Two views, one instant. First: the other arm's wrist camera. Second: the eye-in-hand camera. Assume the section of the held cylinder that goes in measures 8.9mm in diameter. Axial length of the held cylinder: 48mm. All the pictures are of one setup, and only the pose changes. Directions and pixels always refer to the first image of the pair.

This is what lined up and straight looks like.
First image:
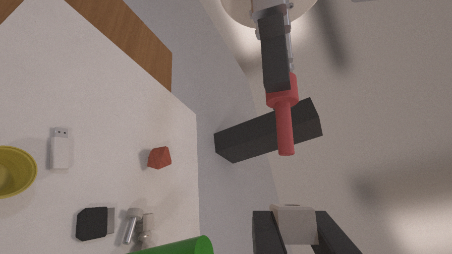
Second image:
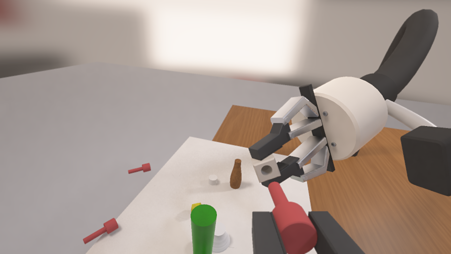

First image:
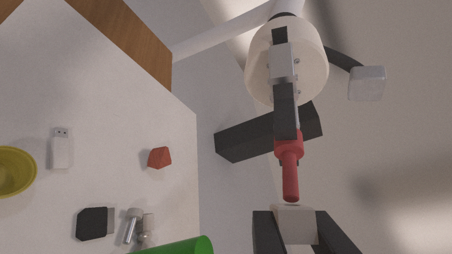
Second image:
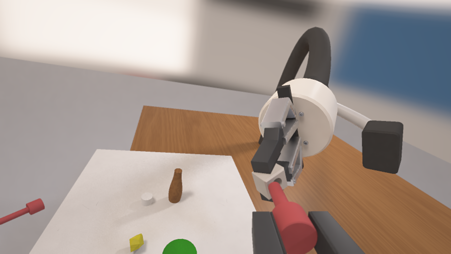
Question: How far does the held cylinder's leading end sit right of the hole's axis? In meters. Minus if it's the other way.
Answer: 0.0004

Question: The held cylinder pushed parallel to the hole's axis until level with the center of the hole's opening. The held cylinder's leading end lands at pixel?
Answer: (291, 204)

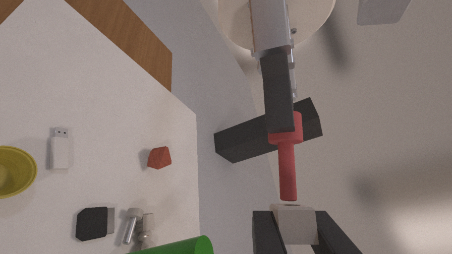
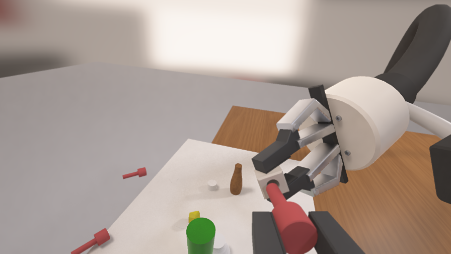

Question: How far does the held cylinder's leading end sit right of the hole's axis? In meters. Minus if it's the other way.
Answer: -0.0009

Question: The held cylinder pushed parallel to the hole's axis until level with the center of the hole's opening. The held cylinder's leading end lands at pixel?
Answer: (288, 204)
